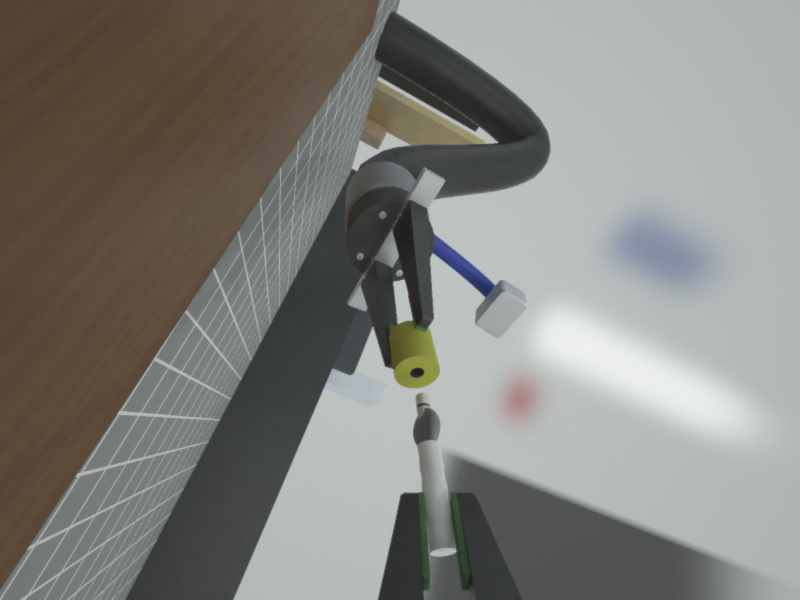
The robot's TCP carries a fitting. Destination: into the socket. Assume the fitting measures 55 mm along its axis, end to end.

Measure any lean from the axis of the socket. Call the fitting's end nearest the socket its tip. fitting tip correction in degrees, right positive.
-2
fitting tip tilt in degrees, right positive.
2
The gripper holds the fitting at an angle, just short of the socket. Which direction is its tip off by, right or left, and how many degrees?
Right, 2 degrees
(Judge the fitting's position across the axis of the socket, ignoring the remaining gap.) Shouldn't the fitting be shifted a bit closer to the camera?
Yes
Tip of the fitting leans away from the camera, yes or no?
No
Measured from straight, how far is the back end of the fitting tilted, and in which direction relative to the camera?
5°, away from the camera
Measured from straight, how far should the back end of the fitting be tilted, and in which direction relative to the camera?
5°, toward the camera
